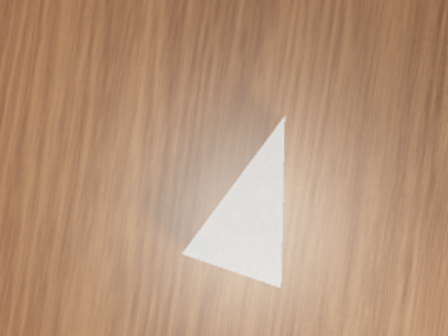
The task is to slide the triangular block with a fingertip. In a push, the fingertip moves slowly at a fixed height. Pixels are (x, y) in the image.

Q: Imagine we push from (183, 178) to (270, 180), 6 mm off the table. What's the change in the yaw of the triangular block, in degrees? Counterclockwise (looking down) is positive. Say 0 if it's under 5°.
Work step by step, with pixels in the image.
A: In the image, it goes mostly right.
The center of mass is at (249, 219).
The push's line passes above the center of mass.
Pushing right, above the center of mass, turns it clockwise.
Answer: -41
